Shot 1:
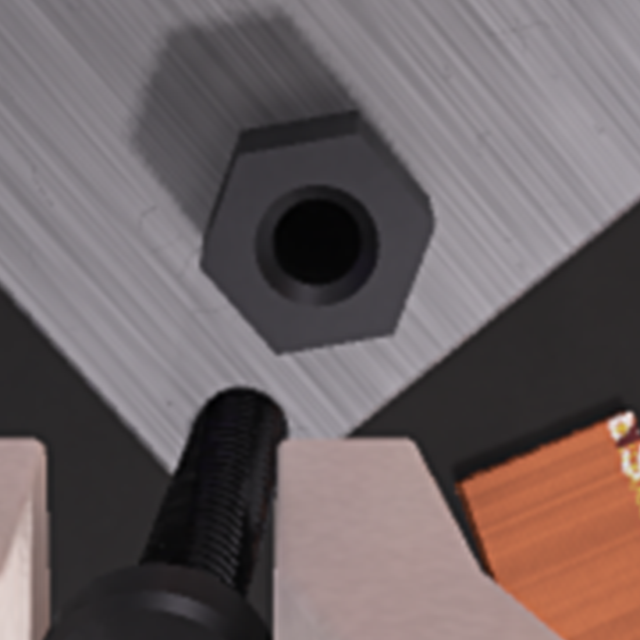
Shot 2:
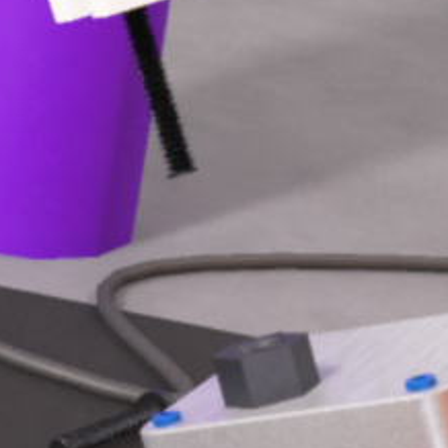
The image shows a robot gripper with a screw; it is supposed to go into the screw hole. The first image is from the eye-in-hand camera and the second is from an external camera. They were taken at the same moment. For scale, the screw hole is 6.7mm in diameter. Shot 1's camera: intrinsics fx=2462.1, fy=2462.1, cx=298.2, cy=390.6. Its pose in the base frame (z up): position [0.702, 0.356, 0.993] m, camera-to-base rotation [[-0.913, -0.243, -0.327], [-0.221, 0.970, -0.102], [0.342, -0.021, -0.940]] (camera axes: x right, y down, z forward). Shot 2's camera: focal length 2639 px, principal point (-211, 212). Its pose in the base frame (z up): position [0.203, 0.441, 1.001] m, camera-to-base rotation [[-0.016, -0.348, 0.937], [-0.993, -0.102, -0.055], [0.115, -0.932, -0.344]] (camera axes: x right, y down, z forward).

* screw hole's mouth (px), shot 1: (317, 246)
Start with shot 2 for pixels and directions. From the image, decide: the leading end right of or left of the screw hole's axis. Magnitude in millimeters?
5.3 mm left
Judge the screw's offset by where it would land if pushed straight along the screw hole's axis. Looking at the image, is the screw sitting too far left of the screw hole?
Yes
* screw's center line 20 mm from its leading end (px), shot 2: (151, 69)
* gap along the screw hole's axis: 33.7 mm
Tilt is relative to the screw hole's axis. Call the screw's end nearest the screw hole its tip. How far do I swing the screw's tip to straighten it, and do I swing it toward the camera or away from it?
4°, away from the camera
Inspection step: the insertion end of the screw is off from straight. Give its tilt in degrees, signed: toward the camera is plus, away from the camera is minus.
4°
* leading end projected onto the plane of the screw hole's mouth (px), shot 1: (252, 293)
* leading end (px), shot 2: (183, 174)
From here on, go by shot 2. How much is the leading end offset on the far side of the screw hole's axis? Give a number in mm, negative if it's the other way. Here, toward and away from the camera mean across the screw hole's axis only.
2.9
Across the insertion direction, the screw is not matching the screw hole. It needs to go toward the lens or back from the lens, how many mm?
Toward the lens, 2.9 mm.
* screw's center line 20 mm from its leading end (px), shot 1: (206, 540)
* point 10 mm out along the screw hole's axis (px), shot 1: (318, 278)
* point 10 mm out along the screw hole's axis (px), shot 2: (245, 293)
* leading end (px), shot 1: (242, 430)
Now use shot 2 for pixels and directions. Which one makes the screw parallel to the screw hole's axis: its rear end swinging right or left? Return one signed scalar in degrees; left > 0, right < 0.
-1
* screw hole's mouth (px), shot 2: (259, 345)
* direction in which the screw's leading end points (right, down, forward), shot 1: [0.08, -0.28, 0.96]
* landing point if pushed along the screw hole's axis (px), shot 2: (230, 349)
